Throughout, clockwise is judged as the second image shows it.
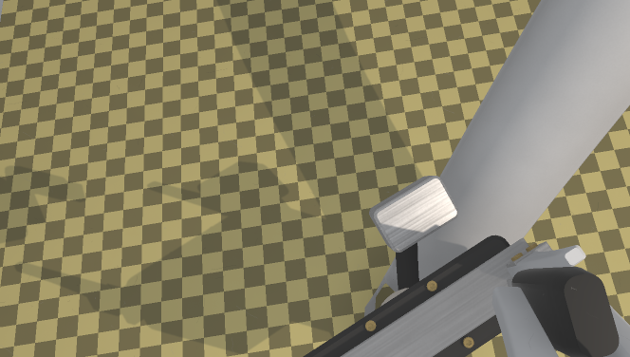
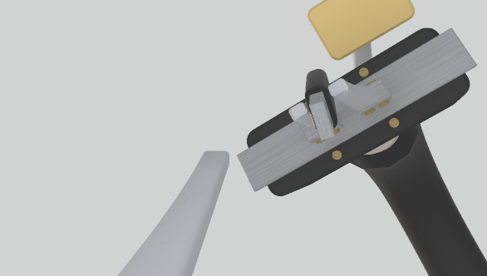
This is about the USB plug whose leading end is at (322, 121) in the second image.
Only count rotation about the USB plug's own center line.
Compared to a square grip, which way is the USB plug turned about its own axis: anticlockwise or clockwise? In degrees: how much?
clockwise, 14°
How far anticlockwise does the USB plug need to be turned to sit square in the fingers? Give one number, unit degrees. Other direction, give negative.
+14
